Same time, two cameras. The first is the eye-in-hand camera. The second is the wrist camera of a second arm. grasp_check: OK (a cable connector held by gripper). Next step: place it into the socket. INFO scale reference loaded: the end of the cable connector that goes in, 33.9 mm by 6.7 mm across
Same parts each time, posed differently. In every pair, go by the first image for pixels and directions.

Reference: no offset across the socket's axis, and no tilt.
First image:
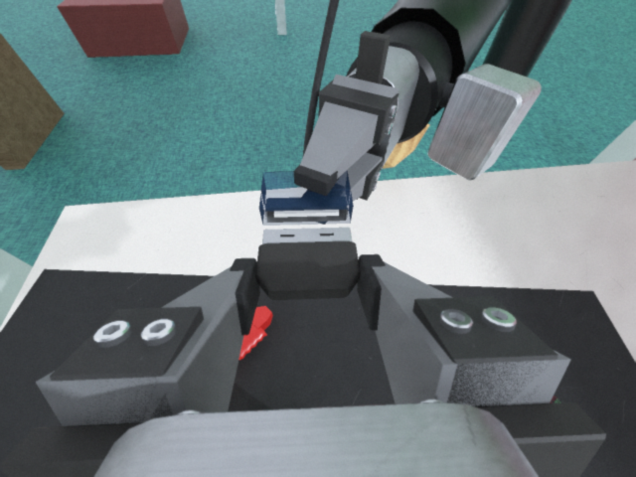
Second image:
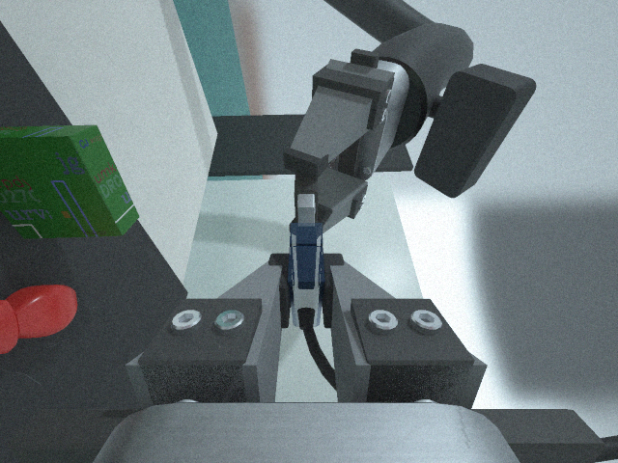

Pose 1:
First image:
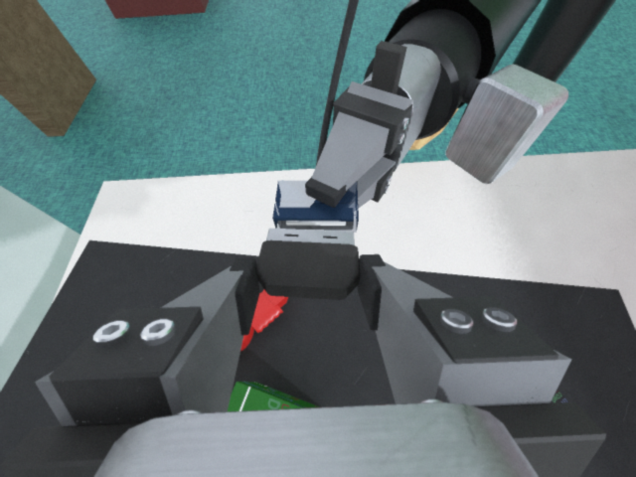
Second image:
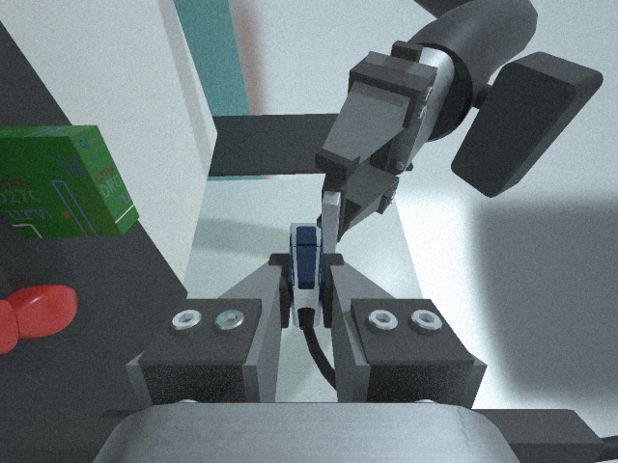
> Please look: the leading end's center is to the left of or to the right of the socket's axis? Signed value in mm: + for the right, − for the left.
-1.7
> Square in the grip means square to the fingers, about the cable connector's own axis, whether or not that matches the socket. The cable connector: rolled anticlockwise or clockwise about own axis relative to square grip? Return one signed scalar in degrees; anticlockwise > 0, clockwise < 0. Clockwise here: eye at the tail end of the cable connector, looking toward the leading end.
-0.8
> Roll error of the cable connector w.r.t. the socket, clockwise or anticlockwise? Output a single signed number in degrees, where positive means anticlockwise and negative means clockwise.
-2.6
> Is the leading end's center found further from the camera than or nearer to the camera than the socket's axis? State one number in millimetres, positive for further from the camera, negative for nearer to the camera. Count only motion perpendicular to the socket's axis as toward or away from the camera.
-9.8
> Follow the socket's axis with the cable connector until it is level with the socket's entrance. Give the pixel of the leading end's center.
(312, 212)
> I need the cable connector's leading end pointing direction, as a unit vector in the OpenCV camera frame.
[0.05, -0.74, 0.67]

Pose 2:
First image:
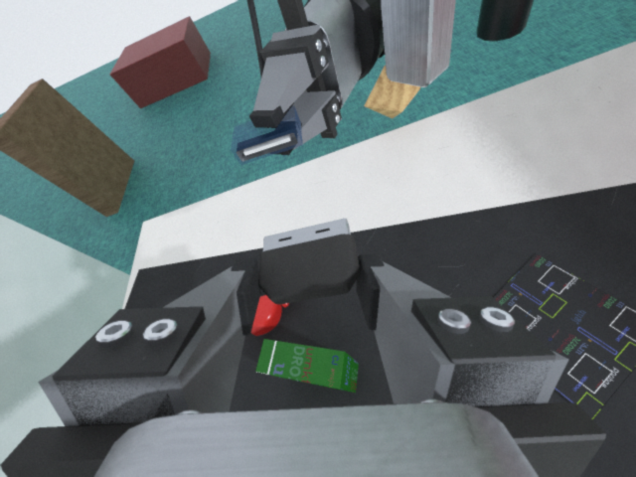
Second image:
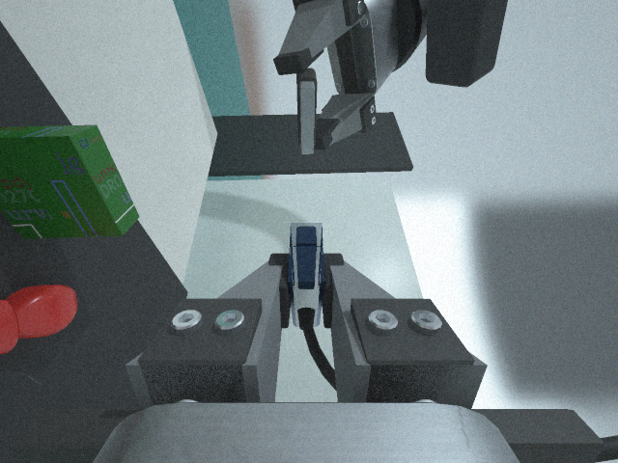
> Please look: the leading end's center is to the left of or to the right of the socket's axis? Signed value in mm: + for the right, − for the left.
+17.2
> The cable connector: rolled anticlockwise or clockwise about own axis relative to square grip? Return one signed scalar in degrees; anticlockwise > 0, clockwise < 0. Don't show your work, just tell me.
+17.4
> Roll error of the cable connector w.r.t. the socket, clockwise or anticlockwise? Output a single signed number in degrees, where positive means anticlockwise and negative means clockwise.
0.0
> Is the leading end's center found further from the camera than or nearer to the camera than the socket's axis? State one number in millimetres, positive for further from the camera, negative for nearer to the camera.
-7.5
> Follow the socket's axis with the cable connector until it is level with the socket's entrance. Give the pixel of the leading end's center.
(298, 136)
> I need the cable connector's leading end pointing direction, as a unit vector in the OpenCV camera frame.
[-0.06, -0.84, 0.54]

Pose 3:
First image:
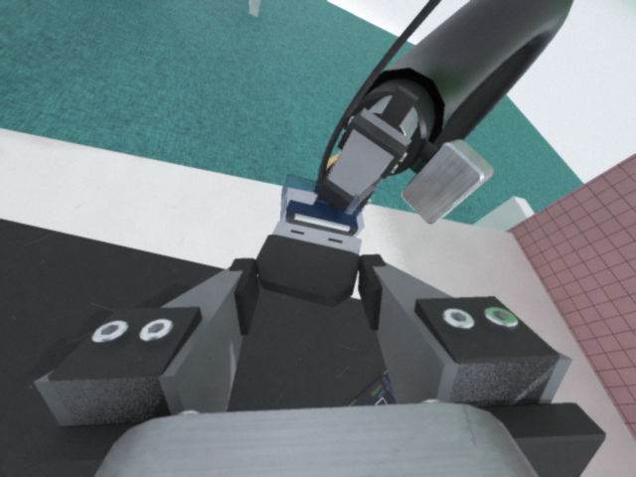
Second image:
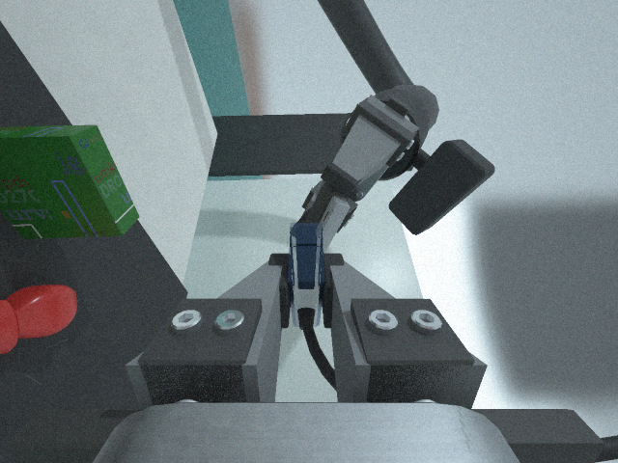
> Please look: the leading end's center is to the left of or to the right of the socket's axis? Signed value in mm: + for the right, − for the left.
-2.0
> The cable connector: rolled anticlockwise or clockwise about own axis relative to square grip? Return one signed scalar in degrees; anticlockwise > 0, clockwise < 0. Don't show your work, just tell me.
+1.9
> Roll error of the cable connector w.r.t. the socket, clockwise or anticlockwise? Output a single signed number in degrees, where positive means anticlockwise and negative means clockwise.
+23.3
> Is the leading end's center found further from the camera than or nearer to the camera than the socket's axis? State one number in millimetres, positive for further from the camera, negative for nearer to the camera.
-11.5
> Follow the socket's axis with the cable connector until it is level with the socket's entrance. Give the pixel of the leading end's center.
(317, 208)
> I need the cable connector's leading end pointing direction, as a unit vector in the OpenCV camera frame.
[0.29, -0.77, 0.57]

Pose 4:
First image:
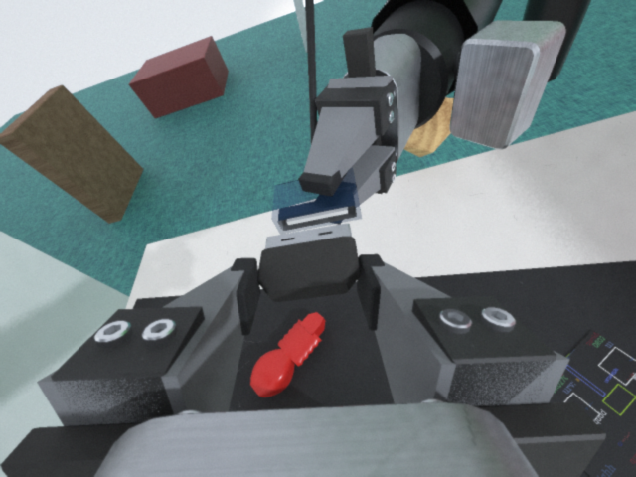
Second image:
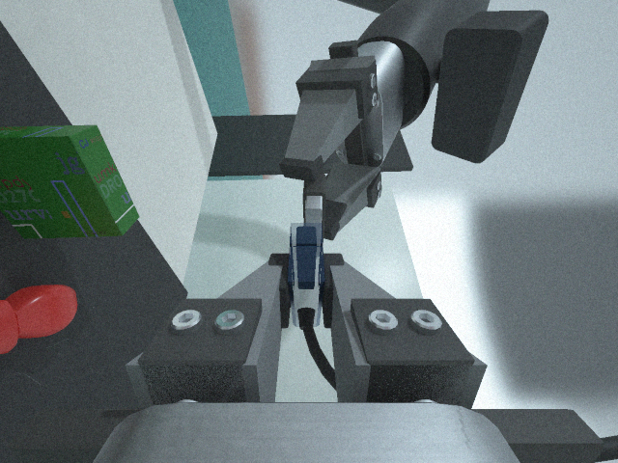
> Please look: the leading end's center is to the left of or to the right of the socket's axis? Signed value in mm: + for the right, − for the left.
-3.6
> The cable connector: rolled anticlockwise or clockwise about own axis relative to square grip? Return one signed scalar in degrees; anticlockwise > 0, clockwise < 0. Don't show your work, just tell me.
+14.0
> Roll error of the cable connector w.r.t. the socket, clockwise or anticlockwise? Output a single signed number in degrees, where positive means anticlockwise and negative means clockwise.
-0.9
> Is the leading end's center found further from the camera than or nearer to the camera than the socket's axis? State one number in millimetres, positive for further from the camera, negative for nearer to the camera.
-2.3
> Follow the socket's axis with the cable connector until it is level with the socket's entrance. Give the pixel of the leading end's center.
(308, 215)
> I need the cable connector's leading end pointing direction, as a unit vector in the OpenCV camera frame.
[0.00, -0.75, 0.66]

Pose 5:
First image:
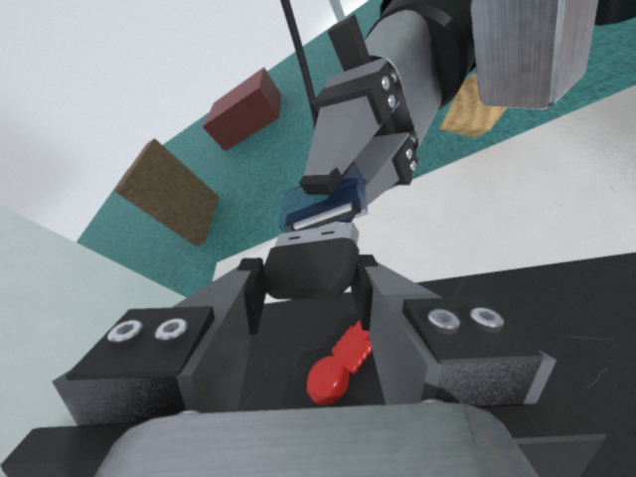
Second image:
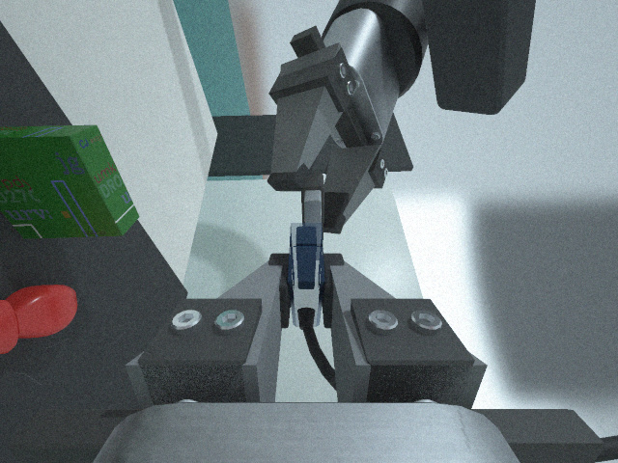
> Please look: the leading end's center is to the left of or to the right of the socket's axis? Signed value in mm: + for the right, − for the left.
-1.5
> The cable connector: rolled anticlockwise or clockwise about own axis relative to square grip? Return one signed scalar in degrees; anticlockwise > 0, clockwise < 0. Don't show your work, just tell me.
+29.1
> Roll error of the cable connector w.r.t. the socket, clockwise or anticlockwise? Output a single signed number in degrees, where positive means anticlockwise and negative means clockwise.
-1.4
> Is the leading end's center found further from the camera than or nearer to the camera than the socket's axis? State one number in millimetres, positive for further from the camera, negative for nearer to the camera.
-2.5
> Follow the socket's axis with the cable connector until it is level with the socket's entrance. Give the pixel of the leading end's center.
(317, 215)
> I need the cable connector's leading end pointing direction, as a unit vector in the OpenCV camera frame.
[0.22, -0.80, 0.56]
